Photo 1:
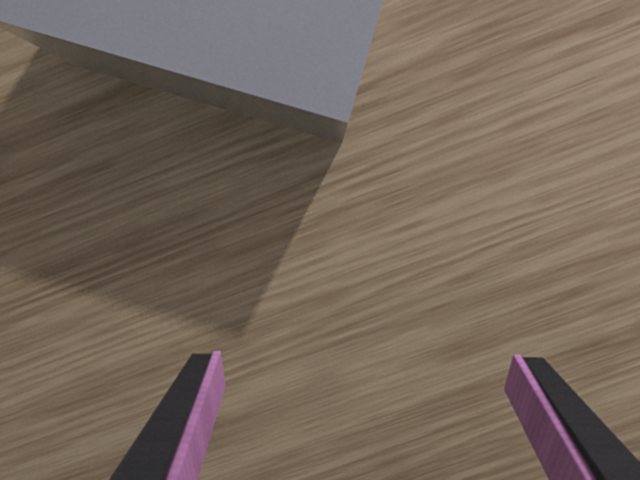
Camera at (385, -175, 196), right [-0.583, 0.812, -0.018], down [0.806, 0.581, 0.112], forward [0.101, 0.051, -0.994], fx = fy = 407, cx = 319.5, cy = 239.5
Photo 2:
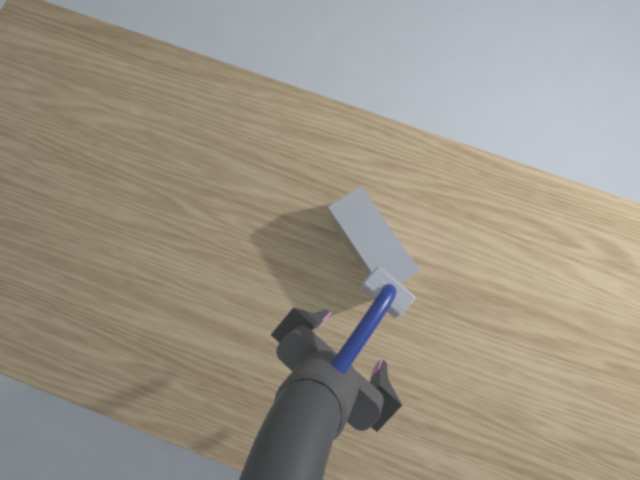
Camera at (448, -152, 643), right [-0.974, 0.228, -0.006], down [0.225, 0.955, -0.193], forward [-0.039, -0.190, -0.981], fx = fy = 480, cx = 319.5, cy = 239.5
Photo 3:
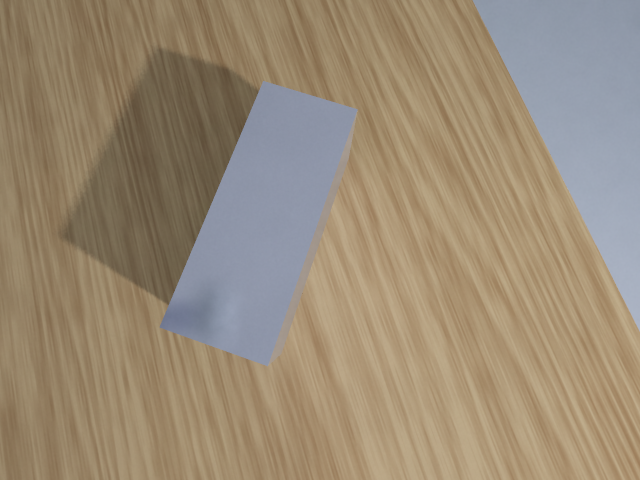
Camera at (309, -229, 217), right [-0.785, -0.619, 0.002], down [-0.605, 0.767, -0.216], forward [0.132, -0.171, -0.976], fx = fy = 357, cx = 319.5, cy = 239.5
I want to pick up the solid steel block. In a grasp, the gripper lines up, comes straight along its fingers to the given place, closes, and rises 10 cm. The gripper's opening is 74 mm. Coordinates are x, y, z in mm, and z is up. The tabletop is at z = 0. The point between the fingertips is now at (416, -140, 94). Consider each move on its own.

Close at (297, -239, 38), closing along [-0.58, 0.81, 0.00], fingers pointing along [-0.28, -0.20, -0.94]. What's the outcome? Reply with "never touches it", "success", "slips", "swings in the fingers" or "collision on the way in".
never touches it

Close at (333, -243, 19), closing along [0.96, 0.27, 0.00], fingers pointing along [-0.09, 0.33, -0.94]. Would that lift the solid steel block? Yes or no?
No

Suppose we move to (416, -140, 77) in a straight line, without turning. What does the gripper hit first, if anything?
Nothing

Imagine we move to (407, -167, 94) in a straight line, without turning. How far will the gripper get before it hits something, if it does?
All the way
